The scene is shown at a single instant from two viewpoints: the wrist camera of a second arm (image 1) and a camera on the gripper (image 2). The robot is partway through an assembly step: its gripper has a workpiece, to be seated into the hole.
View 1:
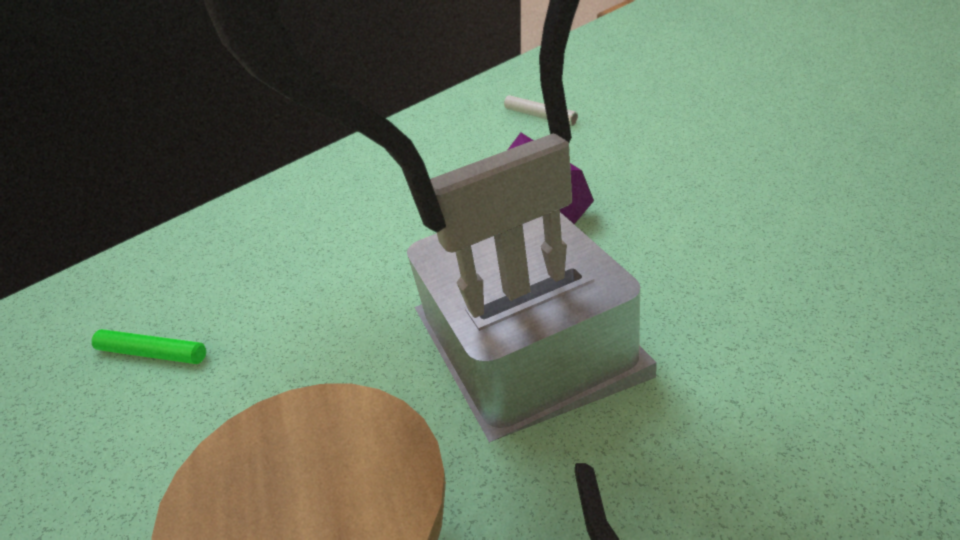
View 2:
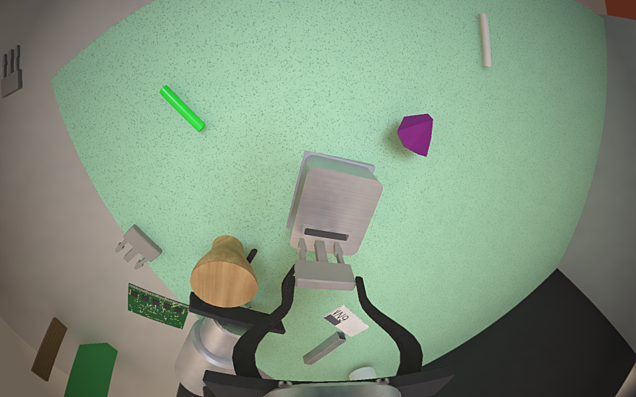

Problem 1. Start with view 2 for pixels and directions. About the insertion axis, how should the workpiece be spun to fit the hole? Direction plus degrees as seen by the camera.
CW 2°

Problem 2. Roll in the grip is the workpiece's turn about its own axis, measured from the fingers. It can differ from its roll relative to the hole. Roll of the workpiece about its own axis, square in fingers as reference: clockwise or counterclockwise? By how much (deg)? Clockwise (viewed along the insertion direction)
clockwise, 12 deg

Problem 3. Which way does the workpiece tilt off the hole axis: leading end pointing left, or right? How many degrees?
0 deg

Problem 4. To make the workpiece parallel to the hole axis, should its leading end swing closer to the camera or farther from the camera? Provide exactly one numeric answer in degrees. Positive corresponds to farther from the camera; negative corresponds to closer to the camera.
+1

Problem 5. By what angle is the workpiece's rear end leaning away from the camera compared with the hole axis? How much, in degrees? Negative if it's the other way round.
+1

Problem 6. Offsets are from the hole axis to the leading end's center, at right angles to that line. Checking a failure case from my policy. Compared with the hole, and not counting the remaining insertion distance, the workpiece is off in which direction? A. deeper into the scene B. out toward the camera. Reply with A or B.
A
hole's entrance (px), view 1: [529, 293]
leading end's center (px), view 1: [516, 293]
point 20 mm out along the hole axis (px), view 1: [522, 239]
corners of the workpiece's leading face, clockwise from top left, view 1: [467, 308], [556, 269], [565, 277], [474, 318]
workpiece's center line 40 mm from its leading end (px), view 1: [499, 172]
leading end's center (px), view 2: [318, 242]
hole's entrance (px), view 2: [326, 234]
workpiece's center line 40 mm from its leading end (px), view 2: [325, 282]
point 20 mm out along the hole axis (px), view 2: [330, 251]
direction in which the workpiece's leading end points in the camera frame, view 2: [-0.10, -0.46, 0.88]
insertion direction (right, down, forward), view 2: [-0.11, -0.44, 0.89]
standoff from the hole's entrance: 5.9 mm
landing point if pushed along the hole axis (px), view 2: [318, 238]
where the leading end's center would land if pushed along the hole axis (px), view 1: [519, 308]
